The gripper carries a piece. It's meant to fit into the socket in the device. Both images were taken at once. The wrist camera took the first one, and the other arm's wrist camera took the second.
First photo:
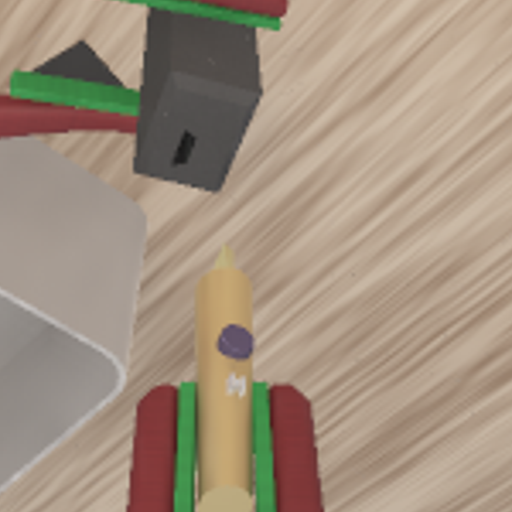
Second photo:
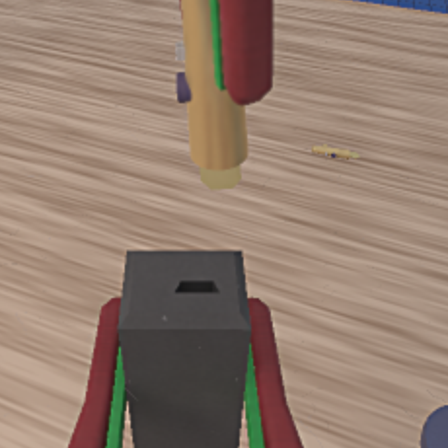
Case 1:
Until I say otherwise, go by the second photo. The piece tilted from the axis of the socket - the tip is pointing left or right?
Right

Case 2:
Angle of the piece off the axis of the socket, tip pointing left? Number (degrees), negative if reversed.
-4

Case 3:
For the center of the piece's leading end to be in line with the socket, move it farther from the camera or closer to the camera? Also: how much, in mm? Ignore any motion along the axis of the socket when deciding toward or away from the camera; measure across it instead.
Closer, 6 mm

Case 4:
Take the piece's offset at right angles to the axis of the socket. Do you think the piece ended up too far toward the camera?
No

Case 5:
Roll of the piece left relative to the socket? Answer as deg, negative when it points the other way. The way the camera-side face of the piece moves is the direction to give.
2

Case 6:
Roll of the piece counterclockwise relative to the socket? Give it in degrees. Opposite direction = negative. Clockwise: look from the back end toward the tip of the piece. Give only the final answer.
-2

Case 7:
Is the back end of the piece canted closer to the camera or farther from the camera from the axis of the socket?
Closer

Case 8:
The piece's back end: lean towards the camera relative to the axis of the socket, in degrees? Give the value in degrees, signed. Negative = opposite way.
3

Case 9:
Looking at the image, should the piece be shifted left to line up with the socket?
Yes

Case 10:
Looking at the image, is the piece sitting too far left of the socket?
No
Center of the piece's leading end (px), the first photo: (222, 252)
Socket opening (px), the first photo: (184, 149)
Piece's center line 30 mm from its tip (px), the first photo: (225, 482)
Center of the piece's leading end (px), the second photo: (221, 187)
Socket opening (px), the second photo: (197, 287)
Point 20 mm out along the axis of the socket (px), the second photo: (197, 181)
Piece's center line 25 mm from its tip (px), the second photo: (210, 28)
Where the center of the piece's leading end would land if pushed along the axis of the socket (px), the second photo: (218, 250)
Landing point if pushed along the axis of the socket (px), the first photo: (220, 179)

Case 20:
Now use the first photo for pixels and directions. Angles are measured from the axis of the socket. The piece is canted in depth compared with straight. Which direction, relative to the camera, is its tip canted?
Away from the camera
